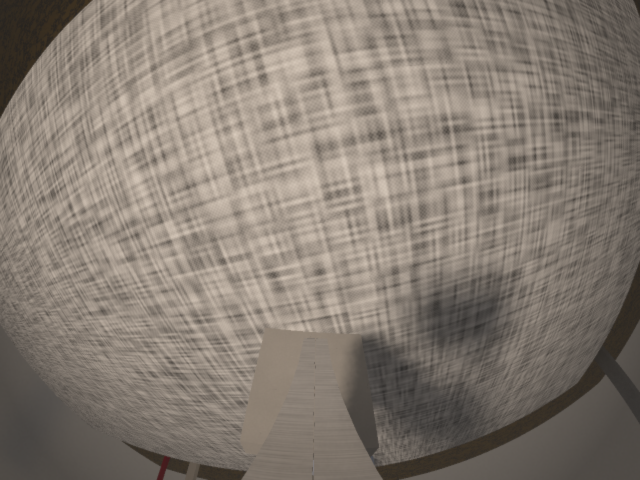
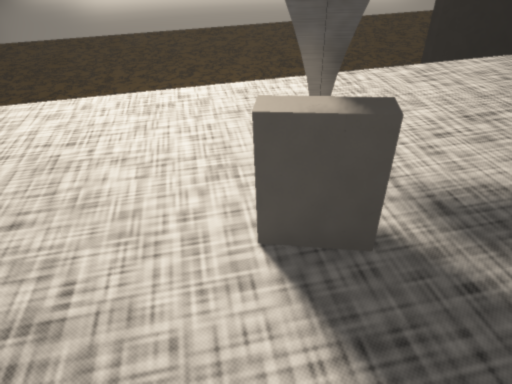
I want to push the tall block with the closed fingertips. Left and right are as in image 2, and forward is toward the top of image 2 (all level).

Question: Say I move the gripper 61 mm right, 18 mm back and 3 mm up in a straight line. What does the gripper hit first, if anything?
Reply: Nothing
